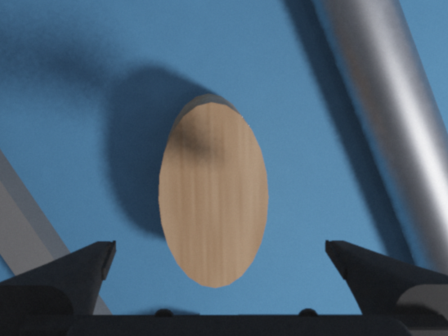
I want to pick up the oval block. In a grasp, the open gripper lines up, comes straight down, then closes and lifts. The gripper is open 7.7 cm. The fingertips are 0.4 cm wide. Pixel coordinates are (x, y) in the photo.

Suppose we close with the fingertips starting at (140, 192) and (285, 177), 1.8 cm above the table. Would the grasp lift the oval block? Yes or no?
Yes
